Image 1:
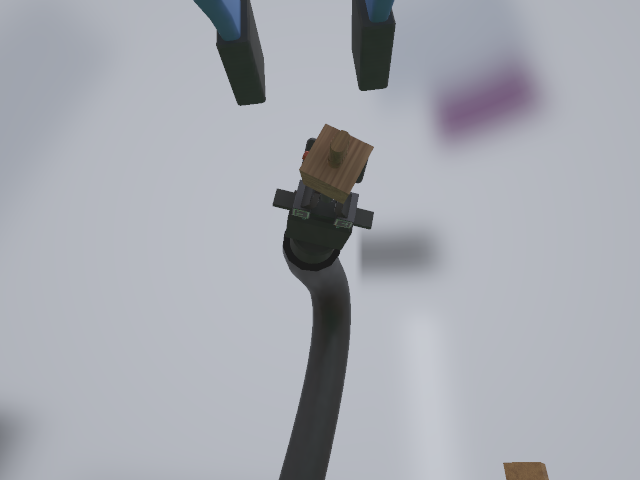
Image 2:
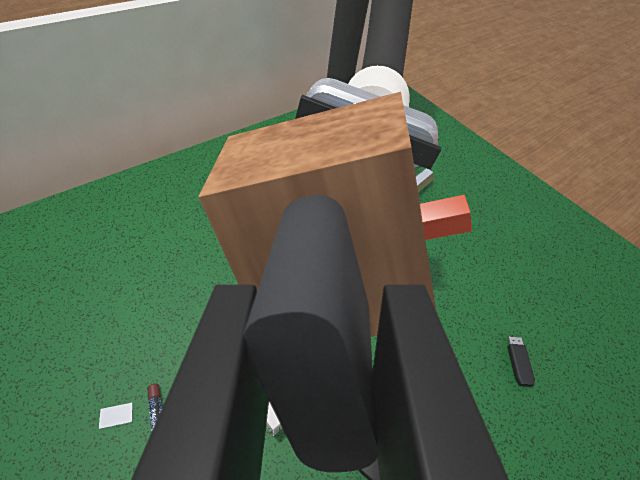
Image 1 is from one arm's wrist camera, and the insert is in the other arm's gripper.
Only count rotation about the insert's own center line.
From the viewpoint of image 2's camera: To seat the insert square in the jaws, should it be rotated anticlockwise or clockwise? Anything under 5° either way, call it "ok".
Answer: Clockwise
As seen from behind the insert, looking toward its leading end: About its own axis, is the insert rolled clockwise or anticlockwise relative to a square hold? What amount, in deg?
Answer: Anticlockwise, 15°
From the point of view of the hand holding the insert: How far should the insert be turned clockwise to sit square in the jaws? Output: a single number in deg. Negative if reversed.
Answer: 15
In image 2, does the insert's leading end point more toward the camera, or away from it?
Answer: Away
